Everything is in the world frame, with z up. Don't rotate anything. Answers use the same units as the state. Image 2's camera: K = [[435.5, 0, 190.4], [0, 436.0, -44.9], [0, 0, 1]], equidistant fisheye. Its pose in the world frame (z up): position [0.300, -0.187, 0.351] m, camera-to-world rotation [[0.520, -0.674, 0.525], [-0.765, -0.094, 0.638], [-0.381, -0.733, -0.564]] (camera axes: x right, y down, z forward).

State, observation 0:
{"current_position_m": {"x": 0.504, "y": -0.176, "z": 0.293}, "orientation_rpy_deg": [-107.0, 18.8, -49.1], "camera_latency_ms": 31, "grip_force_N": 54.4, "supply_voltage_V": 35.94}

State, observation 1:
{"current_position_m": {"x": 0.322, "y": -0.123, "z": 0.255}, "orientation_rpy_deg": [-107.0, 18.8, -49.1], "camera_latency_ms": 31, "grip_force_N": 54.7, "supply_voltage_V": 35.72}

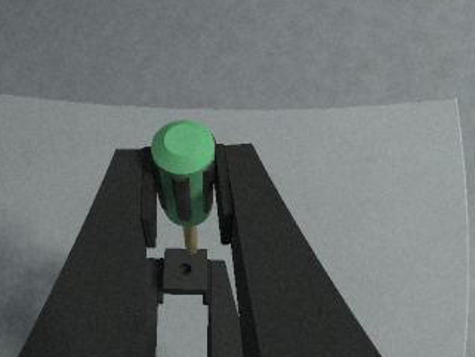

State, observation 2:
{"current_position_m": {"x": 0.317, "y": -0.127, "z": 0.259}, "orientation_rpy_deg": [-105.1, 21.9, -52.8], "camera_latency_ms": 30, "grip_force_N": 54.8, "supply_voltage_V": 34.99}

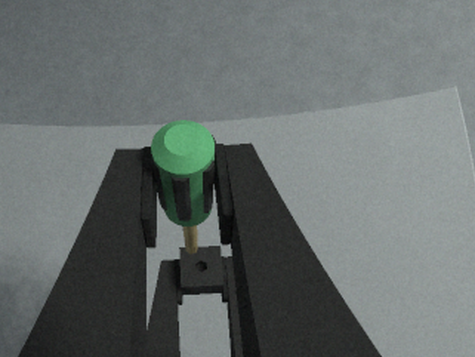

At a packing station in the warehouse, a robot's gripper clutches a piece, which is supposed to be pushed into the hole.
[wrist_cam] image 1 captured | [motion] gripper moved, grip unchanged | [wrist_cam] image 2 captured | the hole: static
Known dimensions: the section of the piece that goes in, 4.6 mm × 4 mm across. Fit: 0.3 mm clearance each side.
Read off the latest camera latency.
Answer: 30 ms

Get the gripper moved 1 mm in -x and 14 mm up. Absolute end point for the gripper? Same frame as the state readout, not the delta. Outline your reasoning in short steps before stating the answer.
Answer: Now at {"x": 0.317, "y": -0.127, "z": 0.259}
Move by {"x": -0.001, "y": 0.000, "z": 0.014}
x: 0.317 - 0.001 = 0.316
y: -0.127 + 0.000 = -0.127
z: 0.259 + 0.014 = 0.273
So: {"x": 0.316, "y": -0.127, "z": 0.273}

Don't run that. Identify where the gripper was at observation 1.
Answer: {"x": 0.322, "y": -0.123, "z": 0.255}

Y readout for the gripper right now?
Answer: -0.127 m
